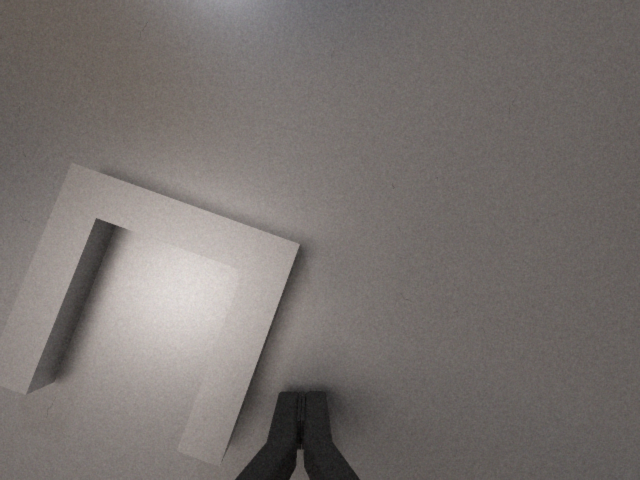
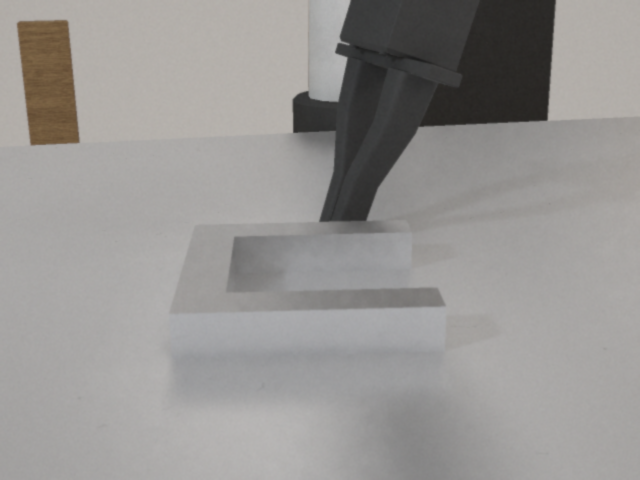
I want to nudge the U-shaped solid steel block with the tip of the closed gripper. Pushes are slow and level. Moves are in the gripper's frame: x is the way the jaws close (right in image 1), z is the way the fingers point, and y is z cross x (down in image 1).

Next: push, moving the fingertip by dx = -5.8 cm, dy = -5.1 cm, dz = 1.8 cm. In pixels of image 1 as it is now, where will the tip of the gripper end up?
[178, 287]

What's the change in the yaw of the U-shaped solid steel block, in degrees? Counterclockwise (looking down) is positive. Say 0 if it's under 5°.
0

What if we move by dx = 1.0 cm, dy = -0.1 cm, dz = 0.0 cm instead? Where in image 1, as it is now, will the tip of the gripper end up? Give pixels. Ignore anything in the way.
[323, 402]
